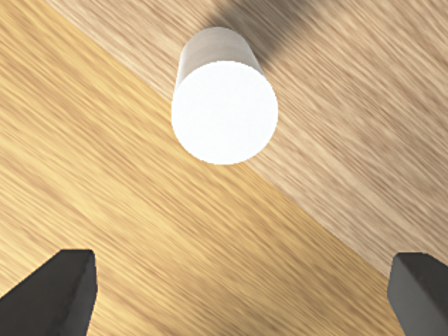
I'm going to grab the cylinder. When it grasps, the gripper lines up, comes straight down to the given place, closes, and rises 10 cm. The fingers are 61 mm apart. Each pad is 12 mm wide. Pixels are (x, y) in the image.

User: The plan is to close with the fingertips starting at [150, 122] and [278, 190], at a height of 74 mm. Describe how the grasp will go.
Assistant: A finger catches its edge, and pushes it aside.
